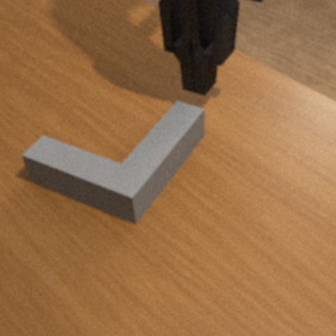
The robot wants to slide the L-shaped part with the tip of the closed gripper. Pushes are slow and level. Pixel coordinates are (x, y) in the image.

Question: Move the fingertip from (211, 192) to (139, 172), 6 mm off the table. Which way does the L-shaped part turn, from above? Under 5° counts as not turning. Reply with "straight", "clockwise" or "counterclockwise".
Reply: straight

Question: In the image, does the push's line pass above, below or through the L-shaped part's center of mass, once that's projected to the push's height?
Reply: Through it

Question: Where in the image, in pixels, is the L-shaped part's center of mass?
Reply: (125, 164)

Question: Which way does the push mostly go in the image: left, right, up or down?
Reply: left
